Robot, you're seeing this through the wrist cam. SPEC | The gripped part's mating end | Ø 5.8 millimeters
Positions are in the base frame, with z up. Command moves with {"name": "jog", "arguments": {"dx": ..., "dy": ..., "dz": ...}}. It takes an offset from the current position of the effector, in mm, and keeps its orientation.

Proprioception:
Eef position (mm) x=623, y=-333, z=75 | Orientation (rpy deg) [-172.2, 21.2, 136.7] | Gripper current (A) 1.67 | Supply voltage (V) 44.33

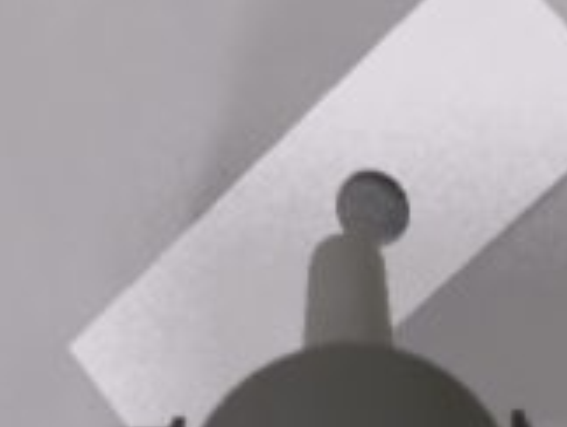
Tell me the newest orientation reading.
[-172.2, 21.2, 136.7]

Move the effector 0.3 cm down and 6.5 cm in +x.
{"name": "jog", "arguments": {"dx": 65, "dy": 0, "dz": -3}}
